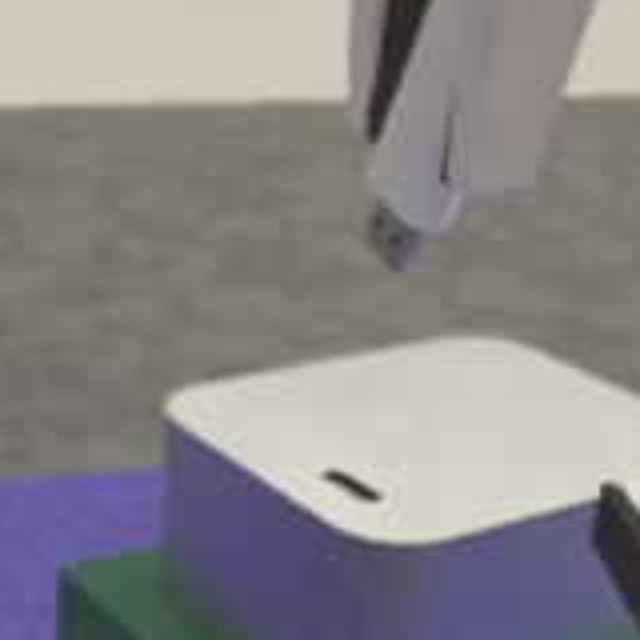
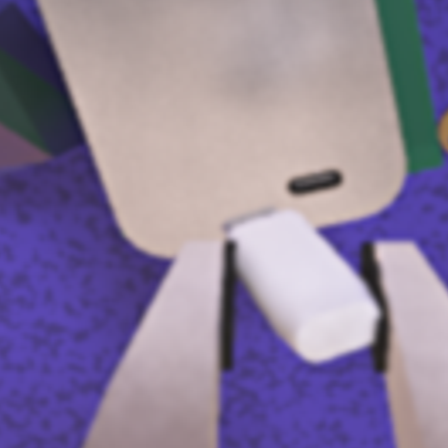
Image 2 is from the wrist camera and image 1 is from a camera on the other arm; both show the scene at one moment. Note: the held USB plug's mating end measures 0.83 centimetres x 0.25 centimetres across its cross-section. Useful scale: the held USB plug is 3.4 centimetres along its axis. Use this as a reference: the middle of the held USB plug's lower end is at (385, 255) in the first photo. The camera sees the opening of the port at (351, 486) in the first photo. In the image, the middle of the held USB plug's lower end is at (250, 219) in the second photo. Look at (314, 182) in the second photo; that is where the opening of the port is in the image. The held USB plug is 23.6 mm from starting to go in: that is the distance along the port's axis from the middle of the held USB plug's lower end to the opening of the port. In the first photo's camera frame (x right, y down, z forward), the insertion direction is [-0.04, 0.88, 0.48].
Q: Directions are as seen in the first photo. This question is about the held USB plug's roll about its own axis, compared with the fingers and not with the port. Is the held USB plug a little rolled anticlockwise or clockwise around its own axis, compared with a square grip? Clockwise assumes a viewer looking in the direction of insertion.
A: Anticlockwise
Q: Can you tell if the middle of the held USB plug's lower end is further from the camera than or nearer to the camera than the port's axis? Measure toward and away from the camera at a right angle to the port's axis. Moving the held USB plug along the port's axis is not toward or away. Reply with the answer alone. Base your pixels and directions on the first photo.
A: Further
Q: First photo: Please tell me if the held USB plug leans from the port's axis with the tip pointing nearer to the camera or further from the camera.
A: Further
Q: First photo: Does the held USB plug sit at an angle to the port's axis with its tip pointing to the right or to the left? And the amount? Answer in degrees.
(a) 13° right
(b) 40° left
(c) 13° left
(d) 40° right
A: c
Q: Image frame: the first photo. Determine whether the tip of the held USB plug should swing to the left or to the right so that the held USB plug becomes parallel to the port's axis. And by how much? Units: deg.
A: Right, 13°
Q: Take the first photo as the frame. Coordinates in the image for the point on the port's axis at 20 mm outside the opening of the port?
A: (372, 318)
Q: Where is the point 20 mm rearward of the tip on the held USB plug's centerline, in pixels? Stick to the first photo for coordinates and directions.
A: (450, 93)
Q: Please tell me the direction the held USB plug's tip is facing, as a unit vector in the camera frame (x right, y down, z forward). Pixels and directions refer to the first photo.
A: [-0.22, 0.70, 0.68]
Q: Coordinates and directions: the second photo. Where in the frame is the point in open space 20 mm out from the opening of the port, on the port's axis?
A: (319, 243)
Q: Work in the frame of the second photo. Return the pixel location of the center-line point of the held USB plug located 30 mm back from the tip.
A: (325, 314)
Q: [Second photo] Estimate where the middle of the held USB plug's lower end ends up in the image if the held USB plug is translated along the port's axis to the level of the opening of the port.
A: (252, 149)
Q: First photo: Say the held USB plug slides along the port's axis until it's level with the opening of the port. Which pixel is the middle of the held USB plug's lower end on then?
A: (361, 446)
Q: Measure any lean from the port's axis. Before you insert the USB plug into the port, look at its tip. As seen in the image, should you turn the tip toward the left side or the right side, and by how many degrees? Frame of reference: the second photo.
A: The right side, 18 degrees
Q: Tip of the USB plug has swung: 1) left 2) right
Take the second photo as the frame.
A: 1
